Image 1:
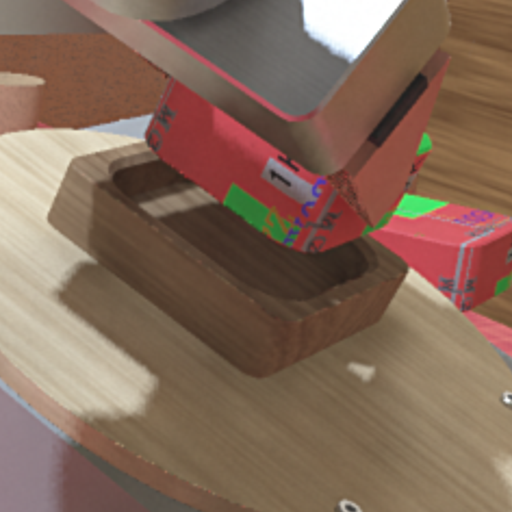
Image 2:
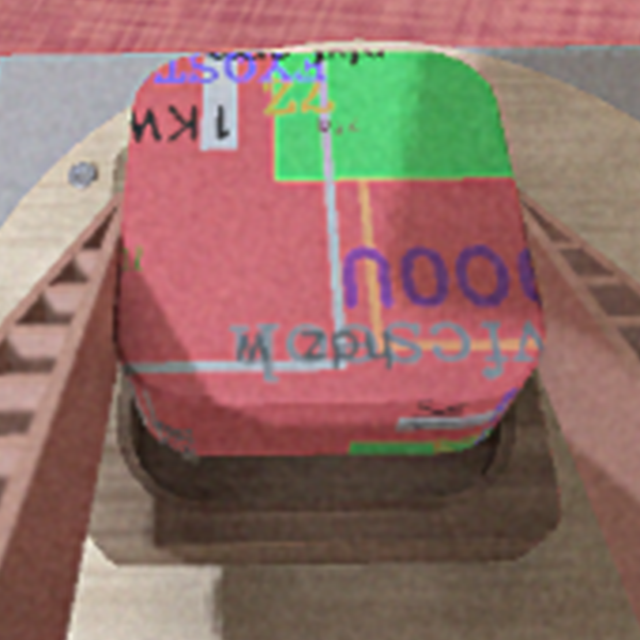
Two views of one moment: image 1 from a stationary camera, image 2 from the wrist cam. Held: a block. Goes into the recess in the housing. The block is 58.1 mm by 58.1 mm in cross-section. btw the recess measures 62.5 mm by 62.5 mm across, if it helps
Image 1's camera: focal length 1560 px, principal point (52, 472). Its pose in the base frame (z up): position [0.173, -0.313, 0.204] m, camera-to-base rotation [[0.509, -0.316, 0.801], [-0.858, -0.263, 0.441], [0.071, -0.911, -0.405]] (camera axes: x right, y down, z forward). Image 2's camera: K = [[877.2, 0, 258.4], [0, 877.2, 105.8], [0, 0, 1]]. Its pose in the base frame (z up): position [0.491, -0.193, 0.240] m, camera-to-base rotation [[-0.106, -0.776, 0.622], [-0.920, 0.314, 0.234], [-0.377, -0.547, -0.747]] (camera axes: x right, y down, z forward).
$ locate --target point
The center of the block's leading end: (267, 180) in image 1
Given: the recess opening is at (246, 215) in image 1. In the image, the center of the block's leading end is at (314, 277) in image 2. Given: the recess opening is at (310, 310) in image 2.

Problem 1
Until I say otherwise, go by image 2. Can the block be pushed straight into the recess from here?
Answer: Yes. It's lined up and straight, so push it straight in.
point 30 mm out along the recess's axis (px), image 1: (296, 118)
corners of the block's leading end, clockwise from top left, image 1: (130, 136), (240, 112), (396, 221), (299, 259)
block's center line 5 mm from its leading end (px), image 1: (275, 164)
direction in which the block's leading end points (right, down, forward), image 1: [-0.36, 0.74, 0.57]
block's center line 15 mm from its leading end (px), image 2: (318, 234)
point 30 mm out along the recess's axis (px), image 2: (317, 229)
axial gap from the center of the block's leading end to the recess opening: 11.1 mm
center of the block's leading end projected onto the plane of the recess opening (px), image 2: (311, 304)
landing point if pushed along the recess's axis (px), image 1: (249, 215)
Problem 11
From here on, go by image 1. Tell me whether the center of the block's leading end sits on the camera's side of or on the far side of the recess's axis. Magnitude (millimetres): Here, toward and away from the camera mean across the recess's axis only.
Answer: 1.0 mm to the far side
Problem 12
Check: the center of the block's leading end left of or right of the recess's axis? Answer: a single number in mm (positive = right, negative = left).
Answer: +0.7
